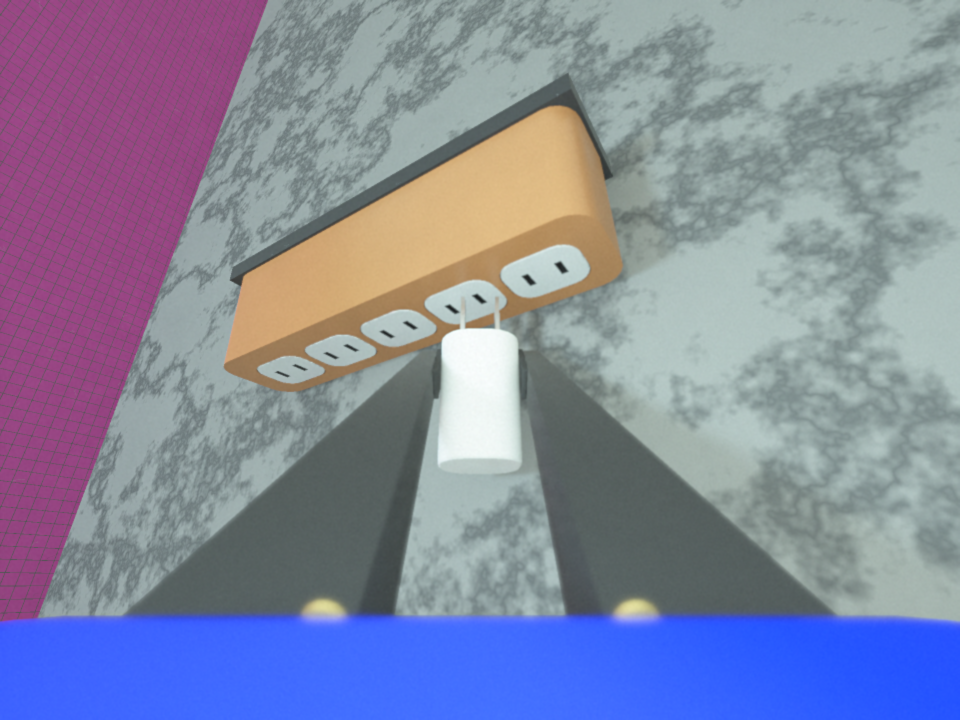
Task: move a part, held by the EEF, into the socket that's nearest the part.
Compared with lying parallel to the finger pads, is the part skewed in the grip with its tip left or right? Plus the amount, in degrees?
0°

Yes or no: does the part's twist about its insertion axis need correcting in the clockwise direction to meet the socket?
No

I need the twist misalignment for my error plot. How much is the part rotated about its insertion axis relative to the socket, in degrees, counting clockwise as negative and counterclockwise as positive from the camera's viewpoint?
-32°

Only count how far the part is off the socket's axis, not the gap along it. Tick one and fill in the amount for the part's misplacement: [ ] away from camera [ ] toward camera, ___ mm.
Toward camera, 4.6 mm

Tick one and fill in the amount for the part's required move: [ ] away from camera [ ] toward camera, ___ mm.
Away from camera, 4.6 mm

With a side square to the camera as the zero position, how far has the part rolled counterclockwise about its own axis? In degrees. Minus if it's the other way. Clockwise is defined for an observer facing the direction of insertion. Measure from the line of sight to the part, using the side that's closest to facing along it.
0

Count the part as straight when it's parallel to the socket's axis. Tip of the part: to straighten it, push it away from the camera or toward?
Away

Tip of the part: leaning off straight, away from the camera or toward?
Toward

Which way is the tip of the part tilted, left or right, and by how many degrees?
Right, 2 degrees

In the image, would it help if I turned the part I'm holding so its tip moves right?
No

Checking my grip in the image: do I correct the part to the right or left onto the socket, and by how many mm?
Left, 5.5 mm
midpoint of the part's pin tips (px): (479, 300)
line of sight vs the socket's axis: 57°
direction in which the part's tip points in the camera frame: [0.00, -0.91, 0.42]
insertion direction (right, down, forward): [-0.04, -0.89, 0.45]
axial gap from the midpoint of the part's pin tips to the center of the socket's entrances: 1.5 mm
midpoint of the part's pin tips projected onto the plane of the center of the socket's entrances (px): (479, 297)
